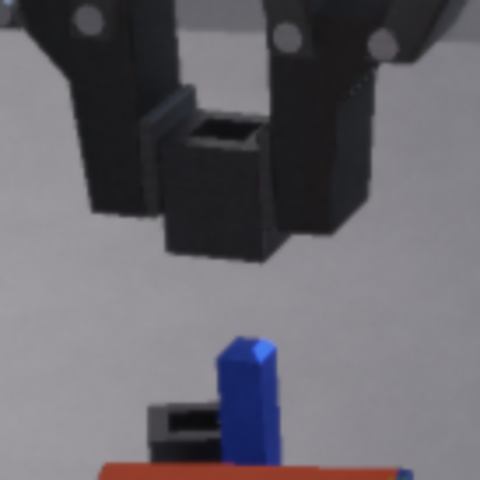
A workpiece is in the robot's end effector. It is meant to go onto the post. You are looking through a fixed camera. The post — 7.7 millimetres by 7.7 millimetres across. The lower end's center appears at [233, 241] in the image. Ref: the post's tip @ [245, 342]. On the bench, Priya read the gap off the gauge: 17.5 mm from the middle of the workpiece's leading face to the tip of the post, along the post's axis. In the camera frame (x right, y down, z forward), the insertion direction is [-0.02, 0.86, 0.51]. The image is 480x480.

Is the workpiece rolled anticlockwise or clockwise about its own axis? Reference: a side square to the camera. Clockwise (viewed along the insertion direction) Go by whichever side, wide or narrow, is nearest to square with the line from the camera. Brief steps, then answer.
Across its lower end, its midline runs from [183, 236] to [283, 246]
Square to the camera, that would run from [179, 243] to [286, 239]
So it's rolled about 22° clockwise
Final answer: Clockwise
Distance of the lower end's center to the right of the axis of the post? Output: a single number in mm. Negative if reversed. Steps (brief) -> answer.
Lower end at [233, 241], post at [245, 342]
Gap along the axis ≈ 17.5 mm
Pushed straight on, it lands at [239, 343]
Its miss has a component of 5.4 px to the left
Scale that way ≈ 6.14 px/mm
Offset = 5.4 / 6.14 = 0.9 mm
Final answer: -0.9
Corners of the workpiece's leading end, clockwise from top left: [163, 254], [202, 218], [301, 228], [265, 264]
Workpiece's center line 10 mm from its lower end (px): [229, 181]
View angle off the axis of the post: 68°
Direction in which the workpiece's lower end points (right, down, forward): [-0.02, 0.86, 0.51]
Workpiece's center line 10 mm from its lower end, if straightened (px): [229, 181]
